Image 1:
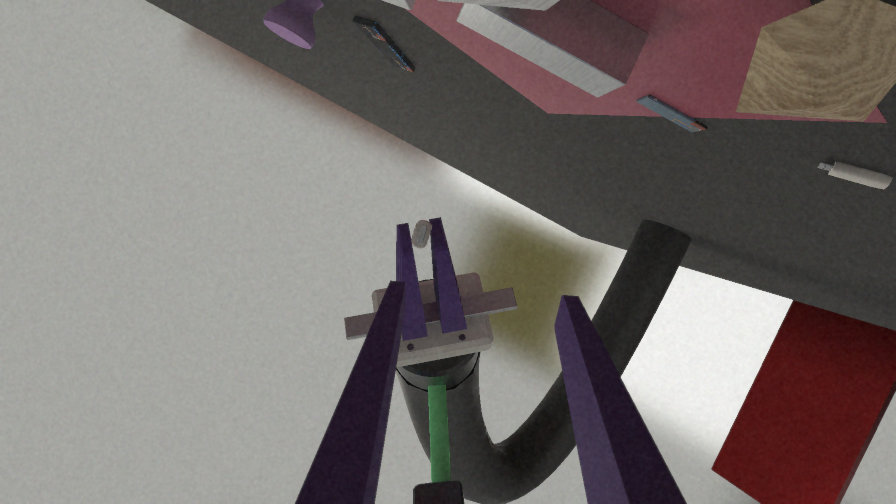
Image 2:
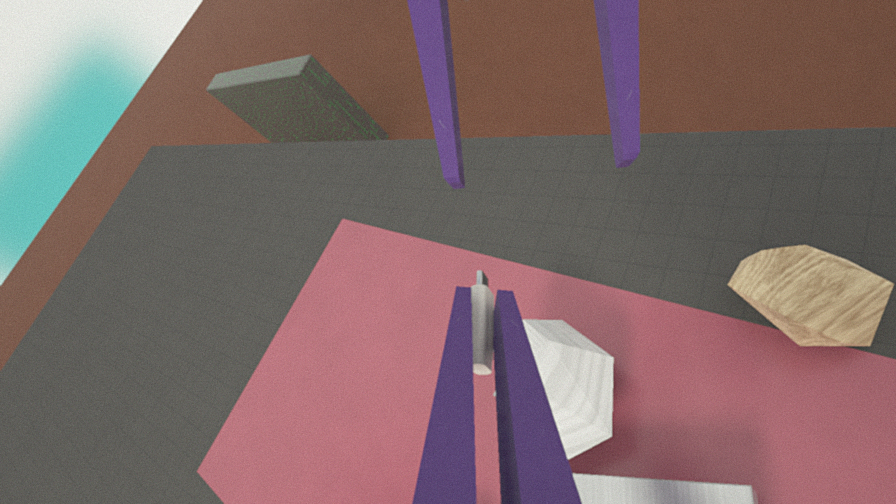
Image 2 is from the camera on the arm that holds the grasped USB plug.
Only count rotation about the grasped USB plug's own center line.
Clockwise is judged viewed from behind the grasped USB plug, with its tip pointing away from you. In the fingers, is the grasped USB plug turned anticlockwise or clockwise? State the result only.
anticlockwise
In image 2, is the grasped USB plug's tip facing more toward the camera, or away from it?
away
